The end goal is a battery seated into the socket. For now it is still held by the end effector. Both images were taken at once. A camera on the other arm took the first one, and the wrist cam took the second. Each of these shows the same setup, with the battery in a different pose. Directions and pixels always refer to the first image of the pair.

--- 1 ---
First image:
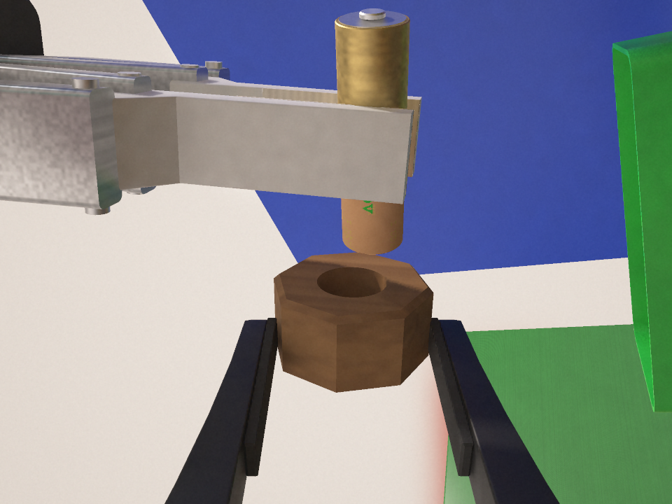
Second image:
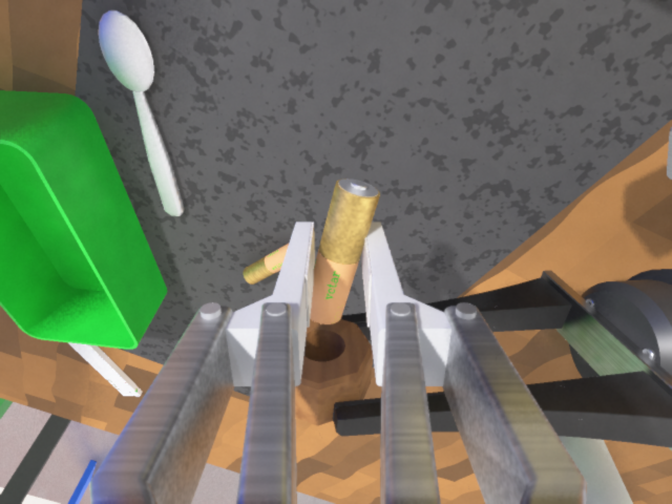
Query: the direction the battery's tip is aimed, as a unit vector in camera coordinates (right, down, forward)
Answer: [0.04, 0.83, 0.56]
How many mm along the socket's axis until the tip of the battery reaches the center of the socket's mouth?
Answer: 12 mm

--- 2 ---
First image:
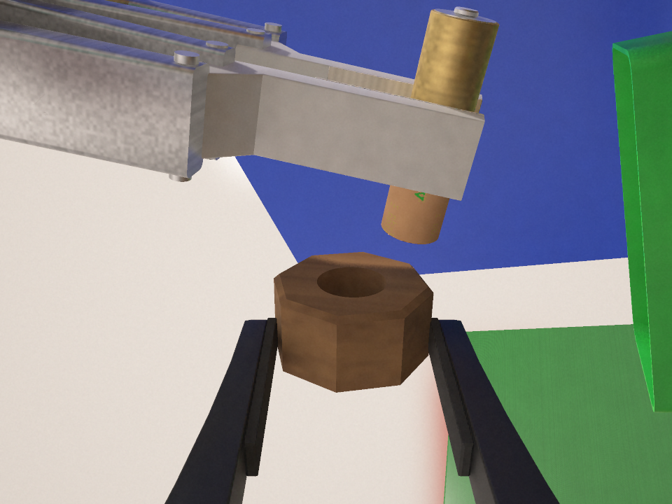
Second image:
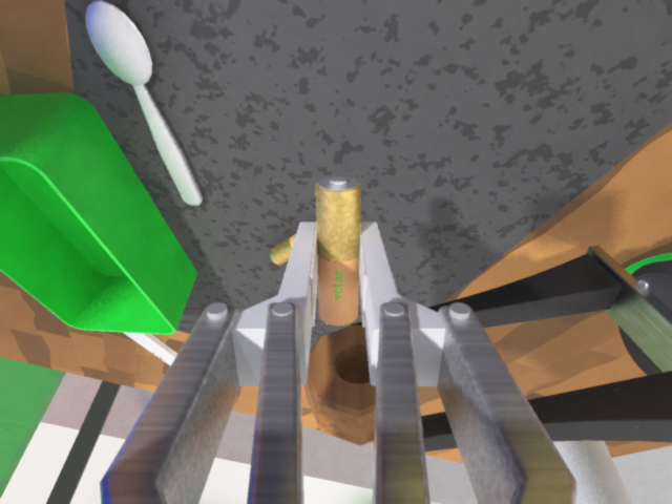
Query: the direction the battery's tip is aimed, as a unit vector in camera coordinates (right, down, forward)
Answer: [-0.17, 0.87, 0.46]
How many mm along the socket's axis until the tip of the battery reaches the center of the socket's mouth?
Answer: 12 mm

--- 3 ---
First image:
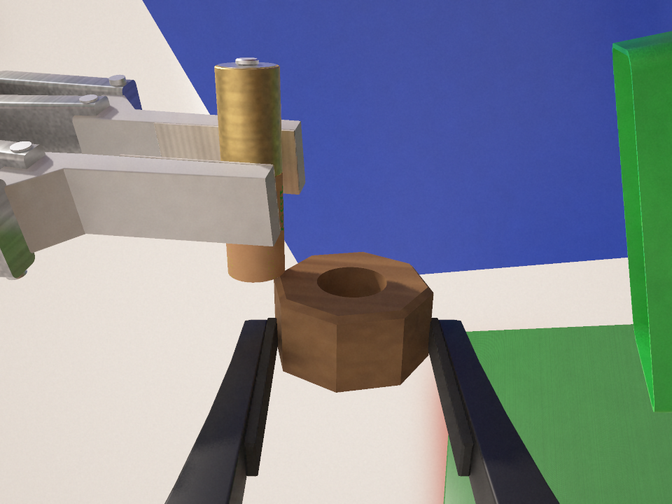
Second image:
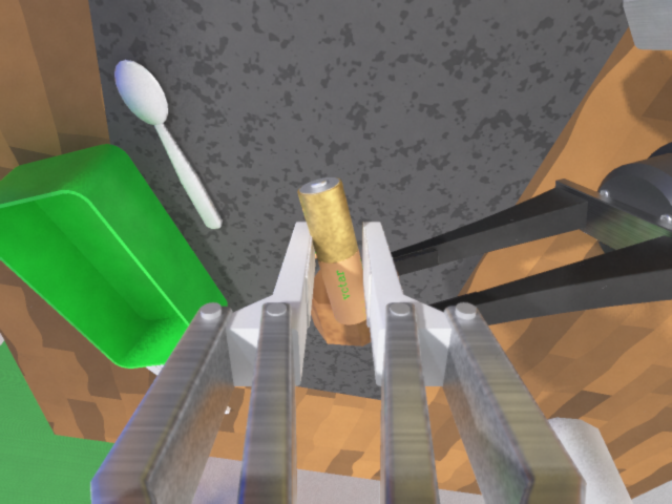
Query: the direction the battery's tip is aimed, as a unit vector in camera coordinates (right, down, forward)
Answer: [-0.01, 0.92, 0.39]
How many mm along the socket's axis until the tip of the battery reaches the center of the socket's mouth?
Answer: 0 mm

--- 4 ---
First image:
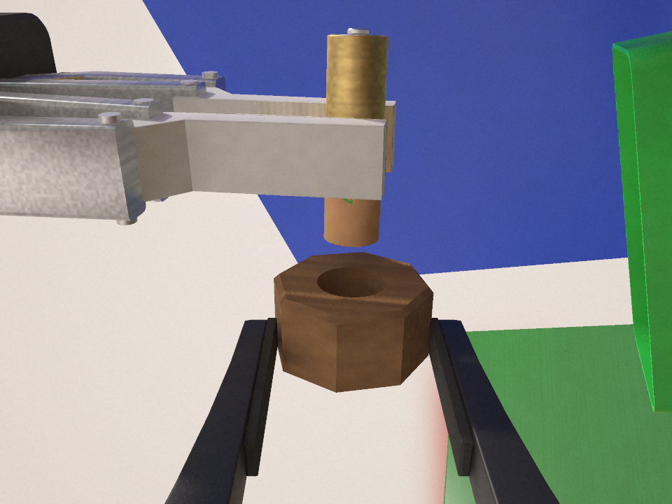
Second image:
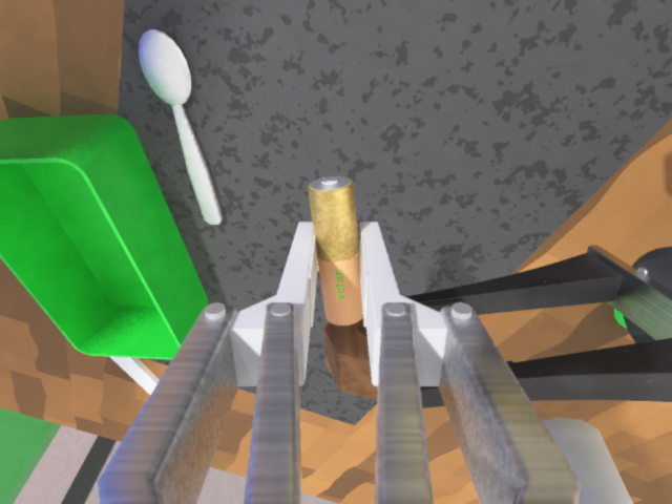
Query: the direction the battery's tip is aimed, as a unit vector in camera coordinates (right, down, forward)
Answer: [-0.02, 0.94, 0.34]
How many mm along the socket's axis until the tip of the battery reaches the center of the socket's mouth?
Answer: 6 mm

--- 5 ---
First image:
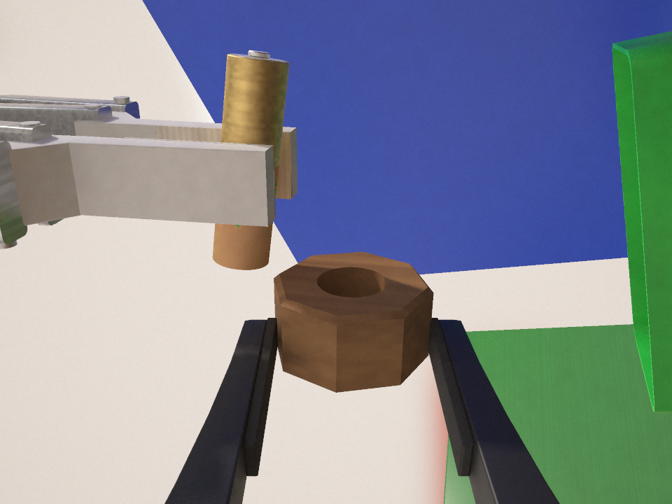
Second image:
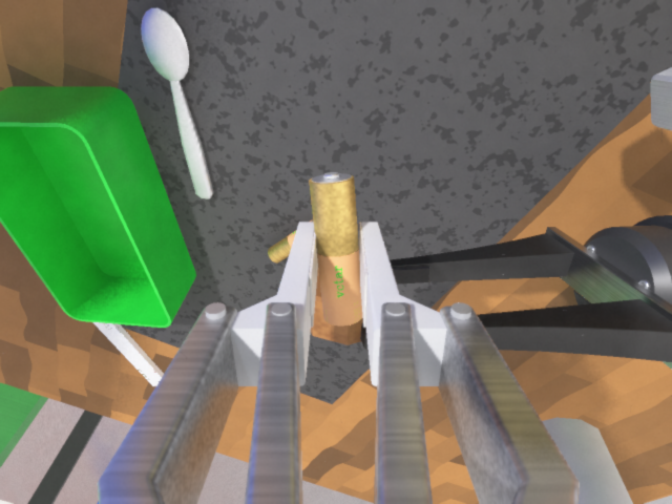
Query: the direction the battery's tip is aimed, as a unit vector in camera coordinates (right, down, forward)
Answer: [-0.13, 0.94, 0.33]
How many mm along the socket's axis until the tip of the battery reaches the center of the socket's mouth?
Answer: 2 mm

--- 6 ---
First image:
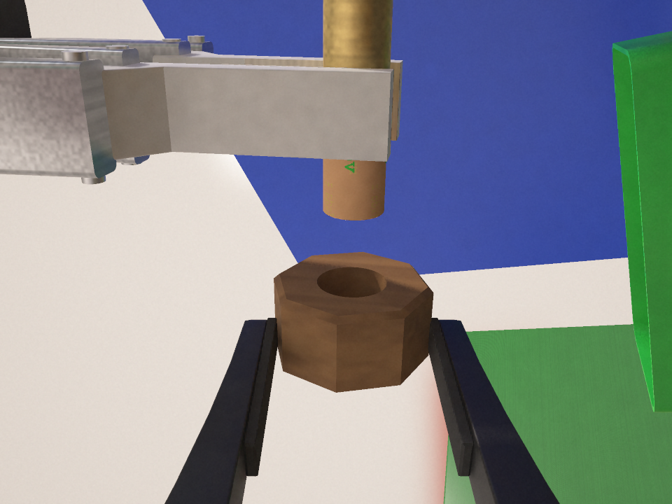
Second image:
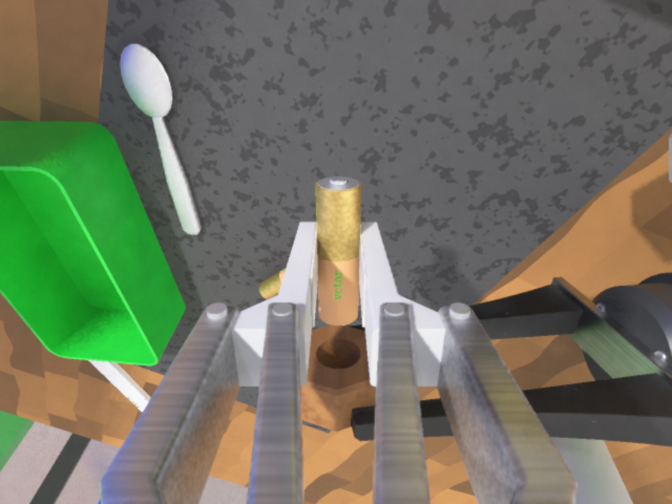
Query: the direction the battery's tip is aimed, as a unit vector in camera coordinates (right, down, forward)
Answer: [-0.01, 0.92, 0.39]
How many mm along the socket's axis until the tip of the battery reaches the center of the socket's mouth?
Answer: 18 mm
